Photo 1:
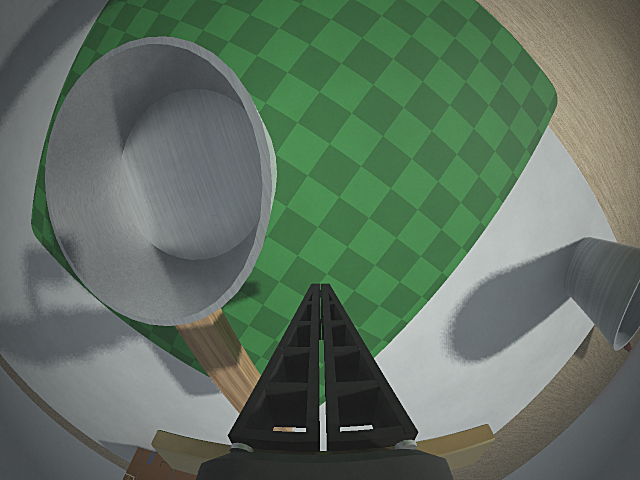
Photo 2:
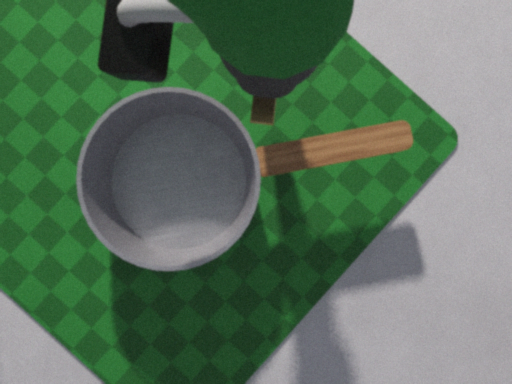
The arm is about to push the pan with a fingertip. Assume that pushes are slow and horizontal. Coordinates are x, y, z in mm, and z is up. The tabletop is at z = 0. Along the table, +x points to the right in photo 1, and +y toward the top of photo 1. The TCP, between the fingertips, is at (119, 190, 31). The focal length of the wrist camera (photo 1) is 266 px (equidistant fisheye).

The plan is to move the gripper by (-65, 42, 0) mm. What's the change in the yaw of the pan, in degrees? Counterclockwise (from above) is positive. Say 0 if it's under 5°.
0

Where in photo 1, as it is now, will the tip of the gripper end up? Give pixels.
(195, 216)

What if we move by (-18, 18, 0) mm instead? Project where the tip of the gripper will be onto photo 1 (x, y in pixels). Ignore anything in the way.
(285, 259)
